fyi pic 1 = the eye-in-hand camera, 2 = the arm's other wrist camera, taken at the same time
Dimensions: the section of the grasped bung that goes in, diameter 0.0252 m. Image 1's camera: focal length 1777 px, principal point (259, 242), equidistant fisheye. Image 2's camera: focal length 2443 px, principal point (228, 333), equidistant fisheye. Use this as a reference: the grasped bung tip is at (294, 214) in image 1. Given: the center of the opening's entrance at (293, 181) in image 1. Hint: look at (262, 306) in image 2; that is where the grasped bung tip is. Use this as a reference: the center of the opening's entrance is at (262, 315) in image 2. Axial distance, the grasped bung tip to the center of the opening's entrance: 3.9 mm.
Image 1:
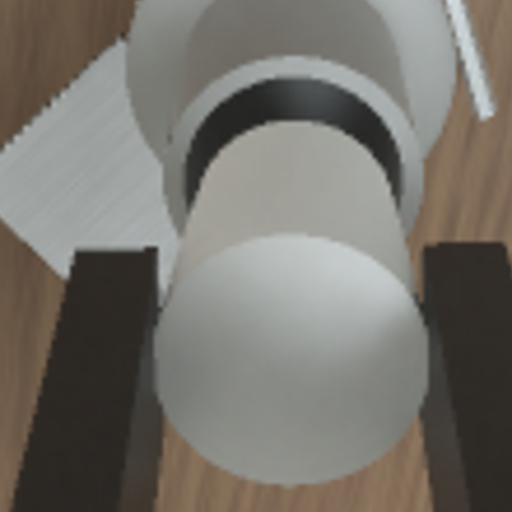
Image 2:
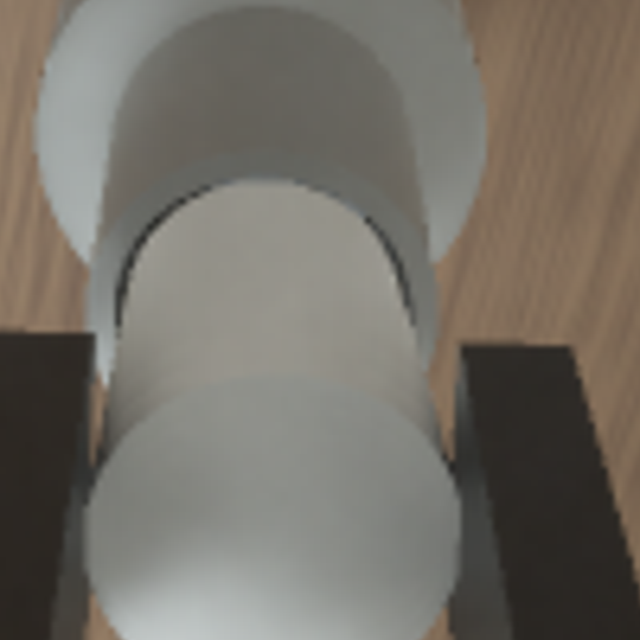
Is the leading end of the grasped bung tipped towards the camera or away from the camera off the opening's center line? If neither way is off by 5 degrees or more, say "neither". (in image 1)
neither

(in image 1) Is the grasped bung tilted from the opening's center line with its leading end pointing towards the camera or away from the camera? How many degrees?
0 degrees

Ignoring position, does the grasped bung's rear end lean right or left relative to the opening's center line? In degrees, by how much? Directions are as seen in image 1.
1 degree left

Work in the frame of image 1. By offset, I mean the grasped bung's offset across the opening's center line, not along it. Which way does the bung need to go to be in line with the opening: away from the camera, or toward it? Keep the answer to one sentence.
It needs to go toward the camera.

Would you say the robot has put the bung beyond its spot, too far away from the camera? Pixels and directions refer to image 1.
Yes

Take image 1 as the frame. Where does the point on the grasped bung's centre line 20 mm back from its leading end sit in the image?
(293, 283)

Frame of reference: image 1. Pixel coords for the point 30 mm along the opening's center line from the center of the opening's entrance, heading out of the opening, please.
(295, 285)

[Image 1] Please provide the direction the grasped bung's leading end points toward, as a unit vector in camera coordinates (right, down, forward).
[0.03, -0.38, 0.93]

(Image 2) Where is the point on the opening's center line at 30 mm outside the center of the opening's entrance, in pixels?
(263, 482)

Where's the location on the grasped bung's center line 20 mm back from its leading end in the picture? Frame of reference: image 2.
(267, 416)

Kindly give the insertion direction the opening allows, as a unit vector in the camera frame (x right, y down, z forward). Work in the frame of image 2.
[0.01, -0.42, 0.91]

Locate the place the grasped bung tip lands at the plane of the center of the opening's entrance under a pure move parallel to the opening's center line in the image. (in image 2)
(262, 288)

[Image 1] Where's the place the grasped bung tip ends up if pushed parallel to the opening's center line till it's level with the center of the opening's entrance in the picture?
(294, 202)
